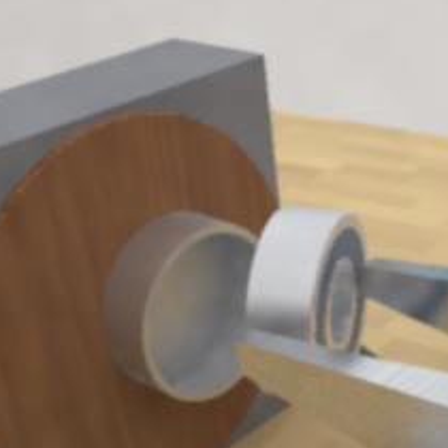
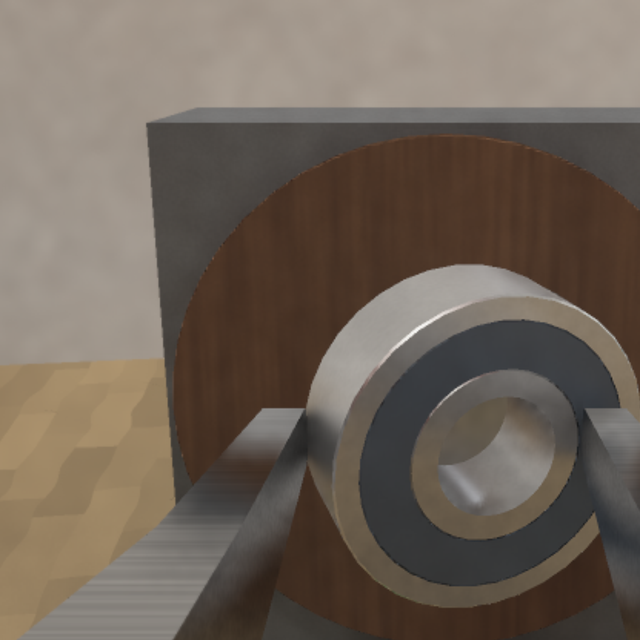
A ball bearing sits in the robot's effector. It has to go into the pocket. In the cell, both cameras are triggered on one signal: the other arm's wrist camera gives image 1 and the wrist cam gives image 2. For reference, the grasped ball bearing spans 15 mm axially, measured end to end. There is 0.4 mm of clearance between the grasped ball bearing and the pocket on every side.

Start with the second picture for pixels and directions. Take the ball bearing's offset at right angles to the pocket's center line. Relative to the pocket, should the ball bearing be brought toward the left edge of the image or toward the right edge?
It should be brought toward the right edge.
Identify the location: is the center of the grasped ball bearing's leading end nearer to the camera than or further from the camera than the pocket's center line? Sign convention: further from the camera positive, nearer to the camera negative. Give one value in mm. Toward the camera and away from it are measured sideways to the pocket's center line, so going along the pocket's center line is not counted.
-20
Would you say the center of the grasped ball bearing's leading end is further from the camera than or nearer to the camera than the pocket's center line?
Nearer
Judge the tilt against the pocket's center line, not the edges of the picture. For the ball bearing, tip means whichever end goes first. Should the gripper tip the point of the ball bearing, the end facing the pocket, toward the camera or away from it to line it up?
Away from it
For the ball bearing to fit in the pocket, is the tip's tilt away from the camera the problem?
No
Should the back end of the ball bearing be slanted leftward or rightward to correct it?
It should be slanted leftward.
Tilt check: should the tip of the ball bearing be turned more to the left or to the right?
right
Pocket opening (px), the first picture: [213, 315]
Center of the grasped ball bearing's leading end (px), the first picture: [282, 301]
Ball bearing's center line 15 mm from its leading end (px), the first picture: [340, 308]
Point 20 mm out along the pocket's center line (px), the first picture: [264, 334]
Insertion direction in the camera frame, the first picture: [-0.78, -0.34, 0.52]
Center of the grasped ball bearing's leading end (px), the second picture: [454, 411]
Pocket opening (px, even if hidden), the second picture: [495, 426]
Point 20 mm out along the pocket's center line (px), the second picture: [502, 474]
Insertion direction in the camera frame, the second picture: [0.00, -0.24, 0.97]
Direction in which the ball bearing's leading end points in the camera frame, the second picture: [-0.37, -0.24, 0.90]
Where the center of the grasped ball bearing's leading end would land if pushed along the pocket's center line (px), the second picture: [452, 333]
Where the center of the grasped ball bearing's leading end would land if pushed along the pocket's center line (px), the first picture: [181, 265]
